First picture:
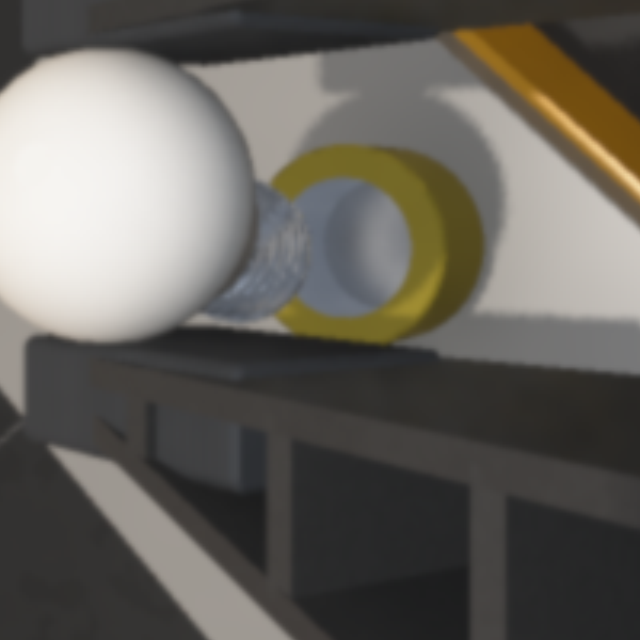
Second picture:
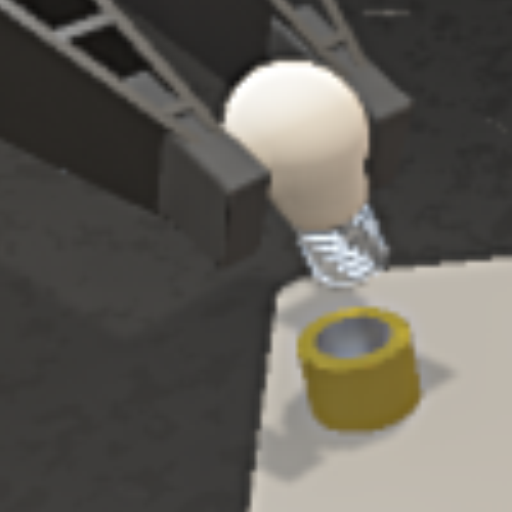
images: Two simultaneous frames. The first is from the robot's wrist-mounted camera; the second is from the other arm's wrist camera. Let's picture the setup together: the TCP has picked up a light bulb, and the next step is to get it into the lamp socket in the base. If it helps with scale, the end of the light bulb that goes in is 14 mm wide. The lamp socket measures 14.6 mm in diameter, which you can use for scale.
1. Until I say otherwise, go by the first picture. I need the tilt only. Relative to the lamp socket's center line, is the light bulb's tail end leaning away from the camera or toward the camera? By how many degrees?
Toward, 2 deg
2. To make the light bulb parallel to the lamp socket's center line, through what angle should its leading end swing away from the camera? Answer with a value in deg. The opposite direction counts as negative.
-2
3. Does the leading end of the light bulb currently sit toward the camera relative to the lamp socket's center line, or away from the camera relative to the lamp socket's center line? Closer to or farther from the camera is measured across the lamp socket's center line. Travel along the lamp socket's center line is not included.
Away
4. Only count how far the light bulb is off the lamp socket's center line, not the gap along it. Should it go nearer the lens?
Yes
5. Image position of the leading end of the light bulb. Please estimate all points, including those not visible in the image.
[245, 254]
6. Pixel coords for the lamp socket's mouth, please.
[342, 247]
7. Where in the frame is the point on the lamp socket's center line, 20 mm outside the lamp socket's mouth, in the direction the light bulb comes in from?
[268, 254]
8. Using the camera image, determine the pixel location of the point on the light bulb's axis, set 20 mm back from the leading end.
[156, 216]
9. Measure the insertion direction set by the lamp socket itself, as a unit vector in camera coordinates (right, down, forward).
[0.50, 0.00, 0.86]
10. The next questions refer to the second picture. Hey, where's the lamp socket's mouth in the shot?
[353, 336]
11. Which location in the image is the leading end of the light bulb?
[352, 266]
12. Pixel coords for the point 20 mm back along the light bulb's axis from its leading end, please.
[315, 178]
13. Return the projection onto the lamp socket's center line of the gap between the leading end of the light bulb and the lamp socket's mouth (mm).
16.7 mm
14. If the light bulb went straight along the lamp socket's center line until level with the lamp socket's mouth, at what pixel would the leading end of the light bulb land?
[367, 342]
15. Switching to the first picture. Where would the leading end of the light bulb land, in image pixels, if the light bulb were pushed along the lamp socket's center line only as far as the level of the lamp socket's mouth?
[309, 248]
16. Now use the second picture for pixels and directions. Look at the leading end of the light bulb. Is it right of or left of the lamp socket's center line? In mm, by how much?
Right, 2.3 mm
